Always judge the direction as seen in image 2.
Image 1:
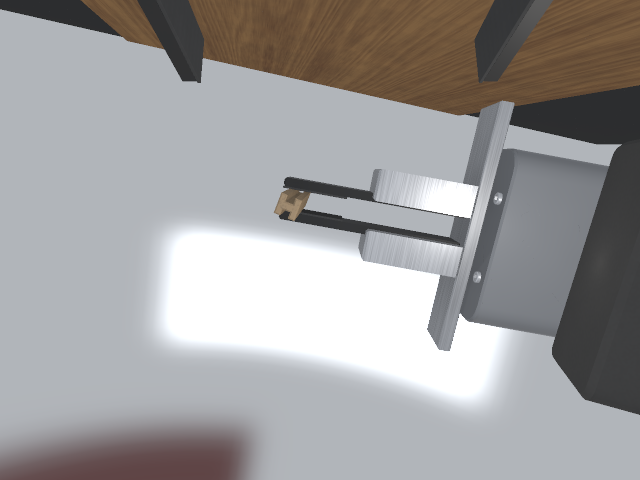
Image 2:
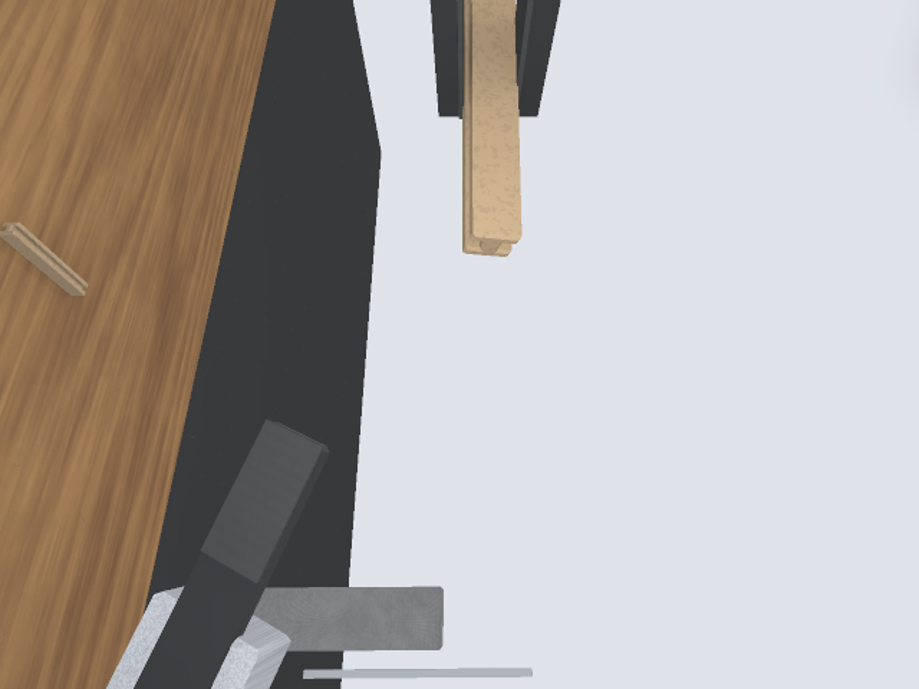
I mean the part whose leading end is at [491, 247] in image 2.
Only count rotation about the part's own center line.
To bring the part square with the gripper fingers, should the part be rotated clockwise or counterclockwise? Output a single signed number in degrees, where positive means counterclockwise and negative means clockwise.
+12
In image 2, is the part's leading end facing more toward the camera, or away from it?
toward
